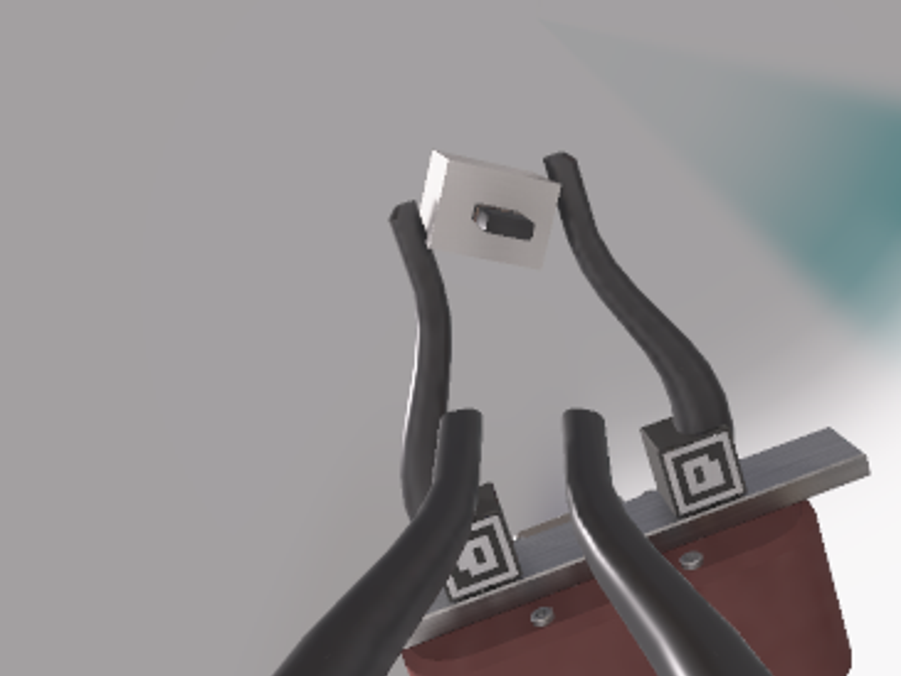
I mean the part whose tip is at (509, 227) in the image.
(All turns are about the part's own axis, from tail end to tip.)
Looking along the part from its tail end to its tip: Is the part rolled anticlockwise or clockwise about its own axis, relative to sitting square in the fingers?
Anticlockwise
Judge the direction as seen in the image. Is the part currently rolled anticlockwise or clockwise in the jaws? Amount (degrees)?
Clockwise, 31°
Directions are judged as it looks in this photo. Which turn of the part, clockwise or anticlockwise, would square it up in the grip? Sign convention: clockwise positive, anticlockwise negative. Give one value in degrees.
-31
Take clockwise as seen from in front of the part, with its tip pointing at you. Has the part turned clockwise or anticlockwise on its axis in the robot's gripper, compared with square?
Clockwise
